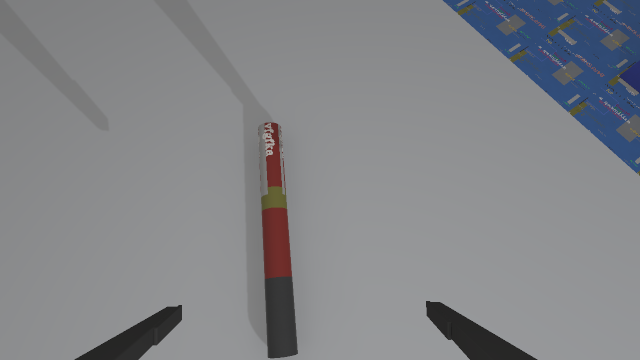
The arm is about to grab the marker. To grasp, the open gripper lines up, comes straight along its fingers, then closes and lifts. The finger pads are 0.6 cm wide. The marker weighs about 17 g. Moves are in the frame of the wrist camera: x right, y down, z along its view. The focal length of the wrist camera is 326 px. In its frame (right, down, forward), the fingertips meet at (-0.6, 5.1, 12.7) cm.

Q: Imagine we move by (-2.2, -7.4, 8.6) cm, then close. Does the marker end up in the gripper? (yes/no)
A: no

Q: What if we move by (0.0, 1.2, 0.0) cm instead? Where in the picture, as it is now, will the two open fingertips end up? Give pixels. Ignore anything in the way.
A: (182, 343) and (425, 338)

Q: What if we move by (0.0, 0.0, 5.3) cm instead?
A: (223, 273) and (394, 270)
